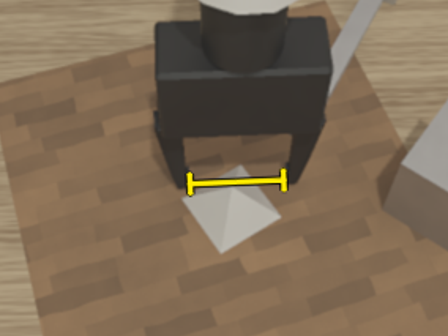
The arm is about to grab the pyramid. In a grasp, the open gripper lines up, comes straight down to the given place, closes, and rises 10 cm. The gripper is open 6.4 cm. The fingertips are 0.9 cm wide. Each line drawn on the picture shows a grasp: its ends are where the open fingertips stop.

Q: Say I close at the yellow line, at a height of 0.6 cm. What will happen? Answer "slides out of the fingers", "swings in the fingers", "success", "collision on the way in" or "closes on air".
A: slides out of the fingers
